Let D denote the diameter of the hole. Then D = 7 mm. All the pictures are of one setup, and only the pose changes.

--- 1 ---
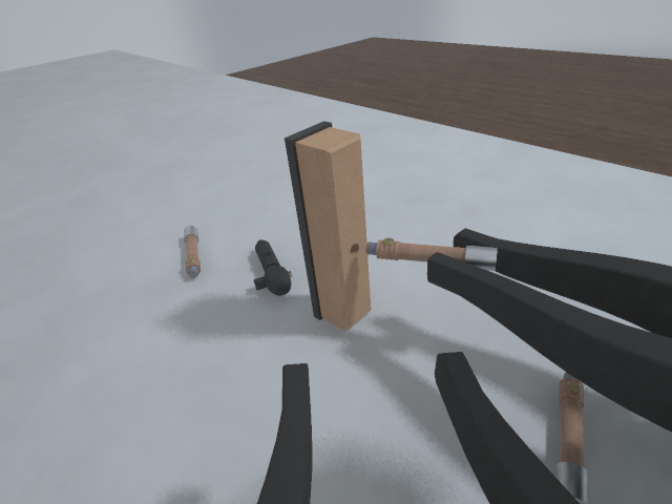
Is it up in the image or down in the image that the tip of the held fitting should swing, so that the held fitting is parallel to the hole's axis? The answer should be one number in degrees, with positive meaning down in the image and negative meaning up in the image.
-18
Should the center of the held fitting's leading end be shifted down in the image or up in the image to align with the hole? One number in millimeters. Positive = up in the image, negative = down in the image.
-3.5
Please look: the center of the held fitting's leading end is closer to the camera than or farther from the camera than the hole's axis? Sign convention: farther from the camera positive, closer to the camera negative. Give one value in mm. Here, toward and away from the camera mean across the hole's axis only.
+1.1
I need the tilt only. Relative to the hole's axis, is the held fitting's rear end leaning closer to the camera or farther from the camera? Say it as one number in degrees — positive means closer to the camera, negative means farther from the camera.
-18
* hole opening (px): (354, 250)
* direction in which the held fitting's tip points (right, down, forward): [-0.94, -0.09, 0.32]

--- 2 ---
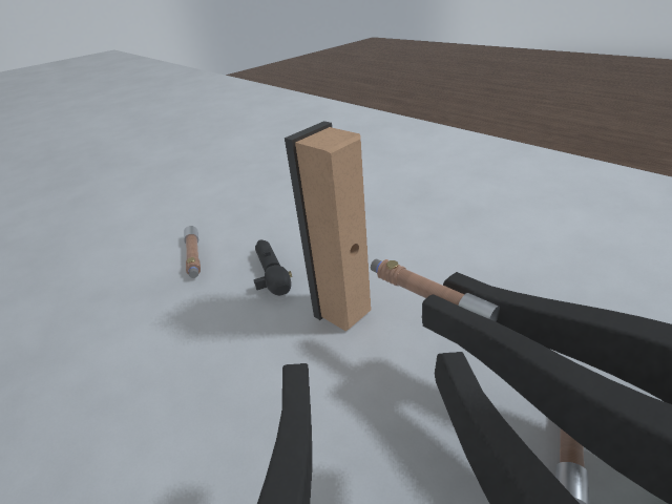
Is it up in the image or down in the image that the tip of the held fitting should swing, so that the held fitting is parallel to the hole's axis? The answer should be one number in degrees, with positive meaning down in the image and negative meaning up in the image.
0
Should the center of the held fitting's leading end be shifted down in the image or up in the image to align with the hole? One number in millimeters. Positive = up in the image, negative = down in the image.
+2.6
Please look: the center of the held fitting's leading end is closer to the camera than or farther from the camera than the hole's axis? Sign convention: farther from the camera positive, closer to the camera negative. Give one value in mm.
-2.3
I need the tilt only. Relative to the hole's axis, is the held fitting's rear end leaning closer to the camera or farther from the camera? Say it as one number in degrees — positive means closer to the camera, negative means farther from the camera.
0
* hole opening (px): (354, 250)
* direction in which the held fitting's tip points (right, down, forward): [-0.73, -0.34, 0.60]

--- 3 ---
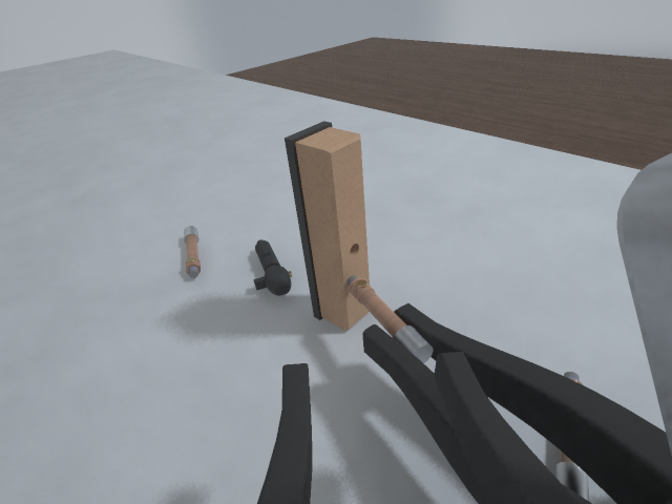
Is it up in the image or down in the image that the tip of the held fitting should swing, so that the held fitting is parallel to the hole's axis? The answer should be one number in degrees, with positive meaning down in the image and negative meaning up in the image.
+13
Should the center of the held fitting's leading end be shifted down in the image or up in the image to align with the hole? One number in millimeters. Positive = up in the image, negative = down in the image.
+14.5
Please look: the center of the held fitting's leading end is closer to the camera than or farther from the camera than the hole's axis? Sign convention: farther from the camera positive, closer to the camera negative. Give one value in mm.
+7.9
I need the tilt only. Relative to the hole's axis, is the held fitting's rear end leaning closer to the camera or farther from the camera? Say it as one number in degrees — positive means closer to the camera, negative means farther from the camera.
+15
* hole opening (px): (354, 250)
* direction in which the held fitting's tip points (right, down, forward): [-0.45, -0.46, 0.76]

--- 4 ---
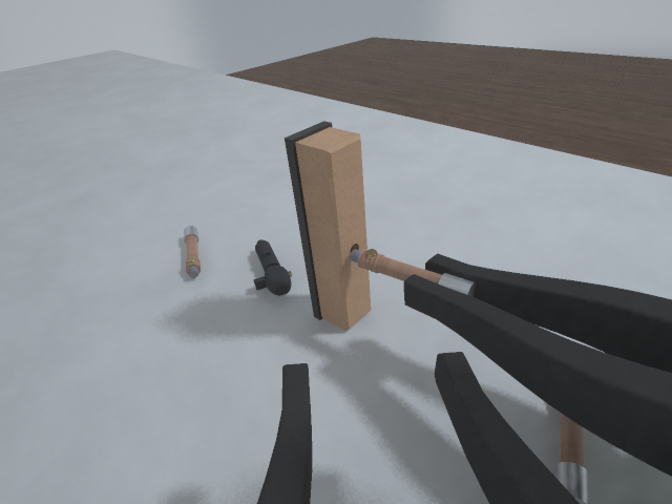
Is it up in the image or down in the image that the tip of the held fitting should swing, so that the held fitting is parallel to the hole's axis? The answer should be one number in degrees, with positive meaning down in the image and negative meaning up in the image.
-5
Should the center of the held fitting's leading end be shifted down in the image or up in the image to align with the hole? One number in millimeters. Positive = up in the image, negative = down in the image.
+2.5
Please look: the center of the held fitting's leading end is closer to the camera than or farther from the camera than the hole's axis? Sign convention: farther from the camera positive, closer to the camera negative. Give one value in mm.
-2.3
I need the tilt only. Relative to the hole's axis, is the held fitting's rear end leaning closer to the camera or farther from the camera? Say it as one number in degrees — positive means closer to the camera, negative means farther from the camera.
-5
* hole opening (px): (354, 250)
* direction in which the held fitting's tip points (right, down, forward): [-0.81, -0.27, 0.52]

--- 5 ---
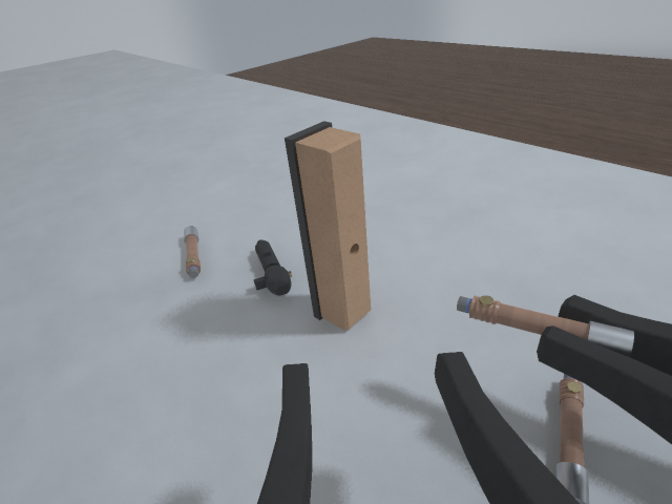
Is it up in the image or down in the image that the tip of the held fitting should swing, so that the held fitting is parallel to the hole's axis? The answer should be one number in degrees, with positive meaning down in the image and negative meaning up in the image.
-11
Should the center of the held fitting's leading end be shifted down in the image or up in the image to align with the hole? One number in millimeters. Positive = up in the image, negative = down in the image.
+2.7
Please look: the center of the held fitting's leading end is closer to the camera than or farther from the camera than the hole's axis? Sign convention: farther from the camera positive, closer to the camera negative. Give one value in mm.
-2.3
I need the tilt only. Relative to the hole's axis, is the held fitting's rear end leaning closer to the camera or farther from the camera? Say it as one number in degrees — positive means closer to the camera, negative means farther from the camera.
-9
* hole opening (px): (354, 250)
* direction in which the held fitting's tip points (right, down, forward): [-0.87, -0.19, 0.46]

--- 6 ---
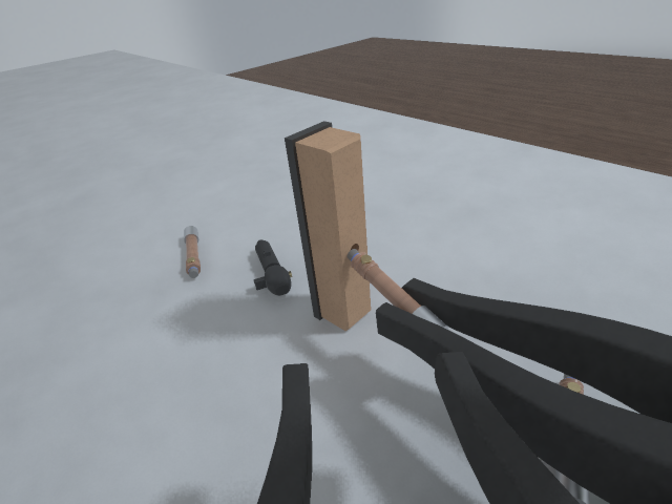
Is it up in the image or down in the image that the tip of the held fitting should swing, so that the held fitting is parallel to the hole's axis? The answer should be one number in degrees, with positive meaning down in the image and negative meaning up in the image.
+16
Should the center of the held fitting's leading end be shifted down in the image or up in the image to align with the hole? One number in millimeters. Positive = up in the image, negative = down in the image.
+2.2
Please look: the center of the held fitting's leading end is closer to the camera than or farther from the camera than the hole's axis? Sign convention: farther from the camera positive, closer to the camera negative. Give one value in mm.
-2.3
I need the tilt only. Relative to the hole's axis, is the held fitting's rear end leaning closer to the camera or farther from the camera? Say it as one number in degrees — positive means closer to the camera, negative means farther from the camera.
+1
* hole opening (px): (354, 250)
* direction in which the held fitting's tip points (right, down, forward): [-0.58, -0.57, 0.58]
